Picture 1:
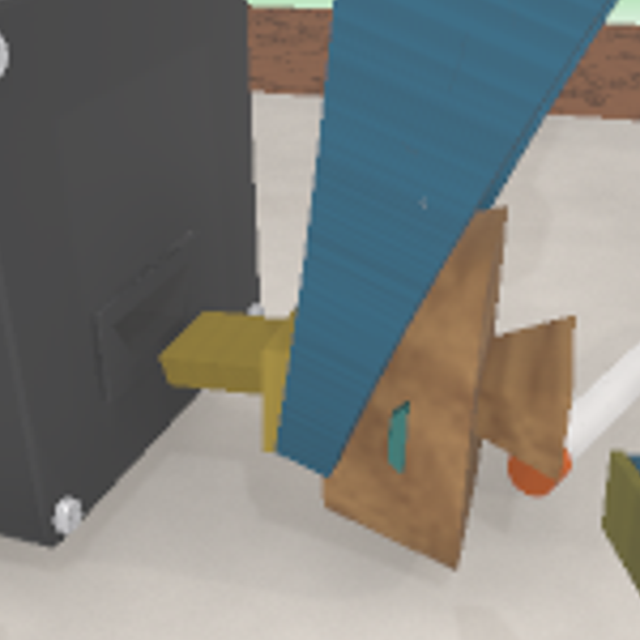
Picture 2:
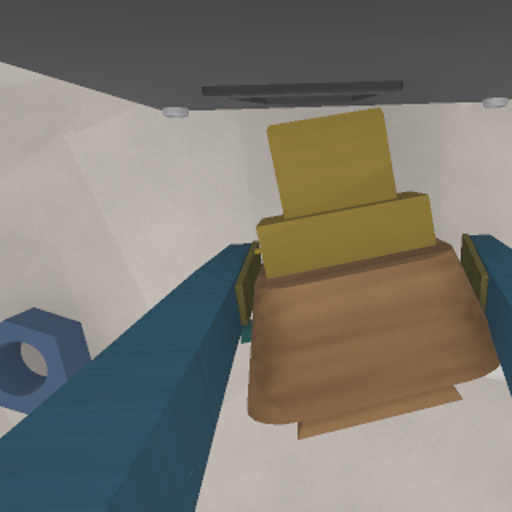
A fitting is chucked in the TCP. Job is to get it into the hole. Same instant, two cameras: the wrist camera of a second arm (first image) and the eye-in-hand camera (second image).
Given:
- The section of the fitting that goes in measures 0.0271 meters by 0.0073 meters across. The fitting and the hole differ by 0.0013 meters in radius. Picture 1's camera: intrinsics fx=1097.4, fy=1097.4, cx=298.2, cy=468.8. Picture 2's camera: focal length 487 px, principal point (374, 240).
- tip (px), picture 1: (182, 350)
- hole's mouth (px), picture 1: (157, 314)
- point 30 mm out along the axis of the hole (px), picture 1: (305, 337)
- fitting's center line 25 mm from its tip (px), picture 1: (307, 363)
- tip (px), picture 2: (323, 117)
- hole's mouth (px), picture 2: (307, 99)
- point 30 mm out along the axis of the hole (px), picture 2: (314, 236)
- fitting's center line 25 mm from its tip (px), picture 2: (343, 221)
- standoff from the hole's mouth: 3 mm
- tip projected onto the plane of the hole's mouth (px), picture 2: (323, 104)
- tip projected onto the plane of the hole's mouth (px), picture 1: (168, 347)
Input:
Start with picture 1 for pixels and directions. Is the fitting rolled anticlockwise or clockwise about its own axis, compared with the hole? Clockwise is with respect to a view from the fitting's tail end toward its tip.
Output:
clockwise
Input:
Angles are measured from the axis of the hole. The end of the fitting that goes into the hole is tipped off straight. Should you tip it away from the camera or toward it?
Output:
away
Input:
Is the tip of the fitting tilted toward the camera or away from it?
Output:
toward
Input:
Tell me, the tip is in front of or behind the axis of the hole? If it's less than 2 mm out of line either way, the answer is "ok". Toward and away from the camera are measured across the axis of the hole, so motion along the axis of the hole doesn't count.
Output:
behind
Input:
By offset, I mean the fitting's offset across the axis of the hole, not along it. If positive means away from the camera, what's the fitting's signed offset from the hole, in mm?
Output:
+7 mm
